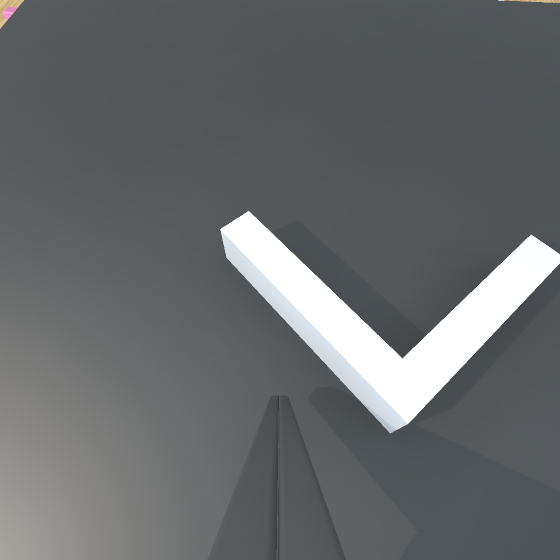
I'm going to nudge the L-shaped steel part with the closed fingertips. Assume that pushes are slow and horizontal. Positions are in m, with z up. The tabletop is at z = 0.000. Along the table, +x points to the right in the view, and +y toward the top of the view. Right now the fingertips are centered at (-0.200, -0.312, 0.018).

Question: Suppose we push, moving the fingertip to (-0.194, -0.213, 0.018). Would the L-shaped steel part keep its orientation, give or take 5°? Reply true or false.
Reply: false

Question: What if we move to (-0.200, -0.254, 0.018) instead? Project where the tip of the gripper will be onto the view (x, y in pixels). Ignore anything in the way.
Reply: (279, 280)
